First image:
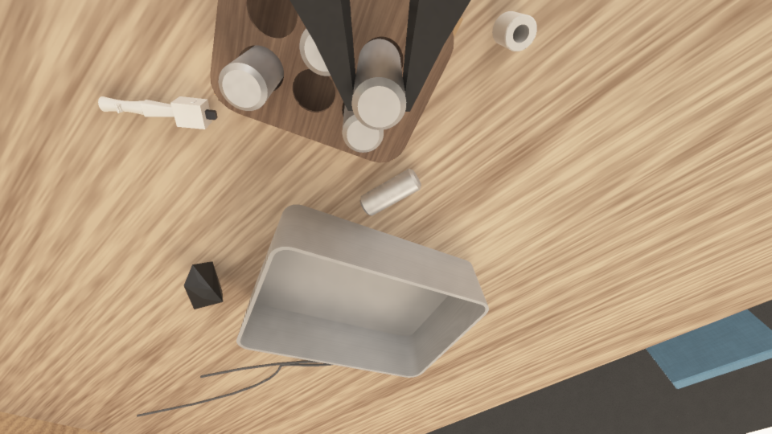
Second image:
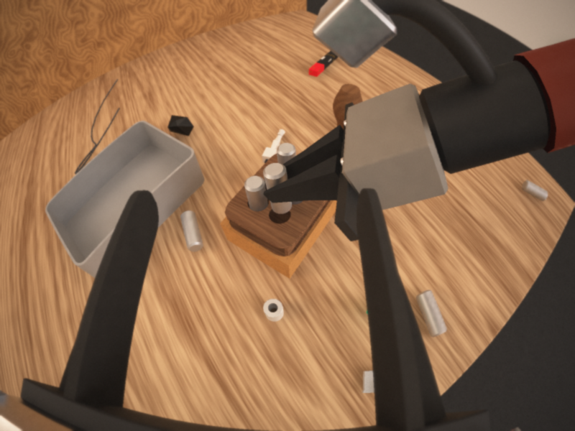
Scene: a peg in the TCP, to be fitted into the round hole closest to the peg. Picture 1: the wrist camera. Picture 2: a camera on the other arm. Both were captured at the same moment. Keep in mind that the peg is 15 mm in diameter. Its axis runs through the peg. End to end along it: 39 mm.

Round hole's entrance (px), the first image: (381, 61)
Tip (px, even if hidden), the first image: (379, 60)
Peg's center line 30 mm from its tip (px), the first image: (379, 94)
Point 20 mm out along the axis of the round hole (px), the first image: (385, 74)
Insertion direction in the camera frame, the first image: [-0.07, -0.61, 0.79]
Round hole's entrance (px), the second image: (279, 214)
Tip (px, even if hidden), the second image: (282, 207)
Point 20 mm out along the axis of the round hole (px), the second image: (278, 198)
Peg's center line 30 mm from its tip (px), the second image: (276, 179)
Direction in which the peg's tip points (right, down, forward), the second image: [0.10, 0.60, 0.80]
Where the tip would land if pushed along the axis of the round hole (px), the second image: (282, 213)
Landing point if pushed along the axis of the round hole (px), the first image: (378, 56)
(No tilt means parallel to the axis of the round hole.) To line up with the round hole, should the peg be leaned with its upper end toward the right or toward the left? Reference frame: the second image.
Its upper end should be leaned toward the right.
